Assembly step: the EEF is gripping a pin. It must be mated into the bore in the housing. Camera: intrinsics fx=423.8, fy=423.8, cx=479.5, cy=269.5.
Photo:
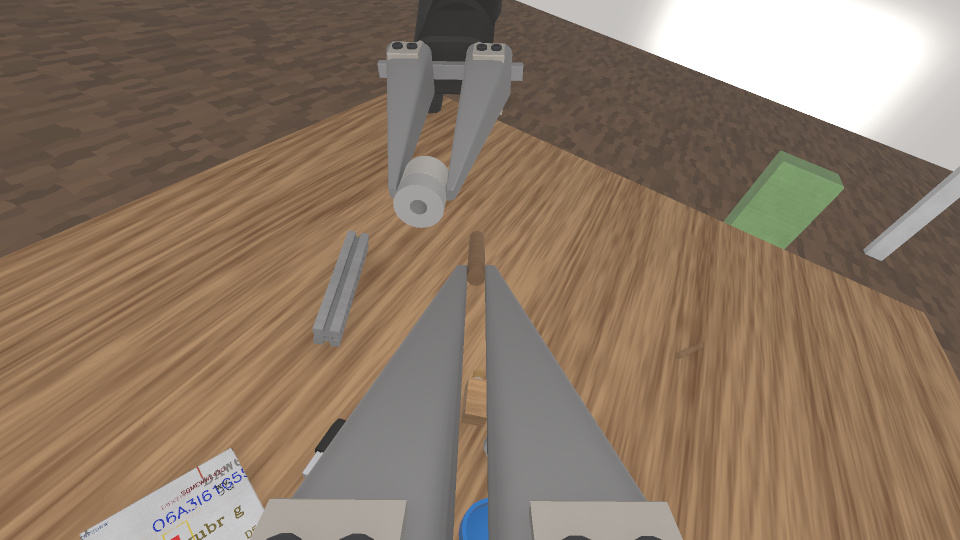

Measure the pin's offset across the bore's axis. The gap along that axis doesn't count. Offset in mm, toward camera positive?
-8 mm
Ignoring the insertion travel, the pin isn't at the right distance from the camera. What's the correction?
Bring it closer to the camera.
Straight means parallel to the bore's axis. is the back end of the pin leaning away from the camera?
no
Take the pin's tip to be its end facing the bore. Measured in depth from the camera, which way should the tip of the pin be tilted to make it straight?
Toward the camera
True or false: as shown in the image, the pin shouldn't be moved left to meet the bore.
False
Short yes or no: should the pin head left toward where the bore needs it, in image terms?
Yes
